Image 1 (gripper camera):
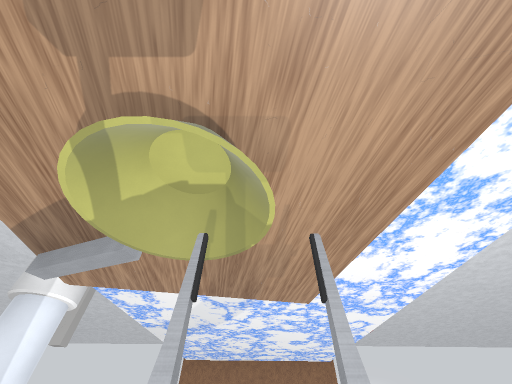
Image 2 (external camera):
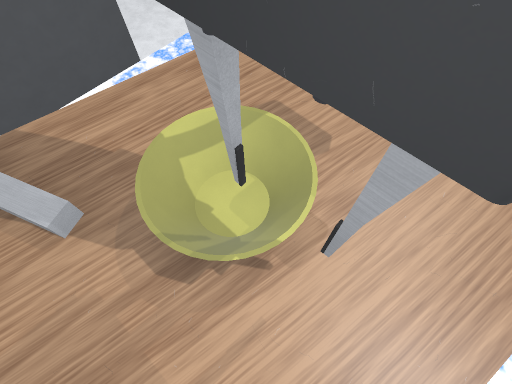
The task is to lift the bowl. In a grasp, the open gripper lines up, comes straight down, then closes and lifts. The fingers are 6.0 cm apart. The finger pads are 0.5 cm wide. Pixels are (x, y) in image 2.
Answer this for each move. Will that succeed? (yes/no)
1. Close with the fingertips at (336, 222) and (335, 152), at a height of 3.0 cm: no
